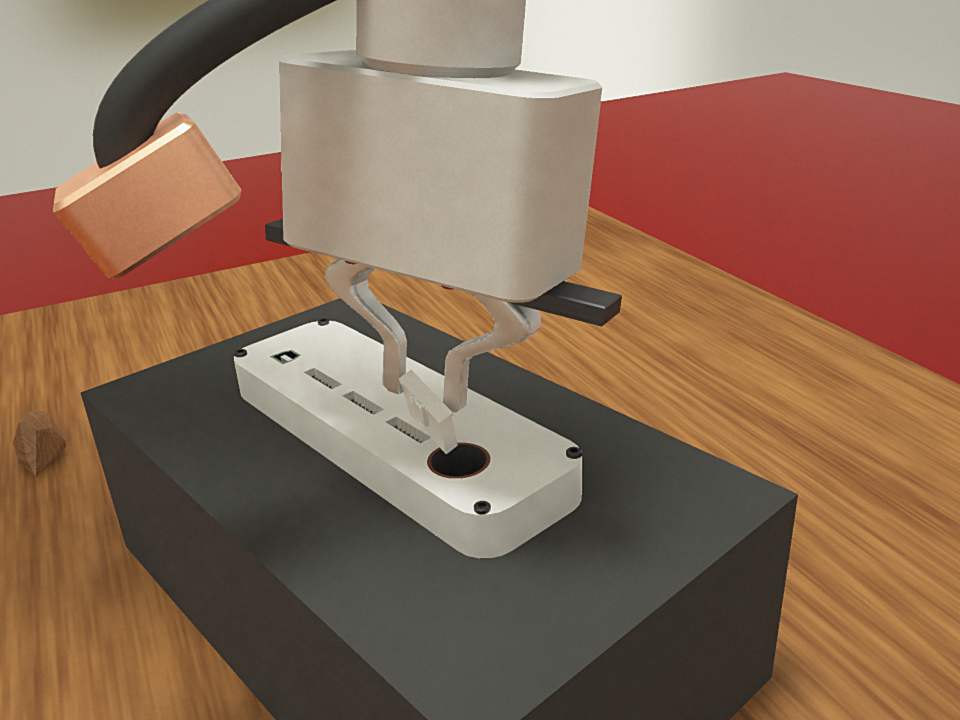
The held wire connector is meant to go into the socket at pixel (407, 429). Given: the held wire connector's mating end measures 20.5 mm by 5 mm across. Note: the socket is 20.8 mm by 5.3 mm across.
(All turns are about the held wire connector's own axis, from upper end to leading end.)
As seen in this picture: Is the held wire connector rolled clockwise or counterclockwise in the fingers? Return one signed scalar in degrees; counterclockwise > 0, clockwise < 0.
-24
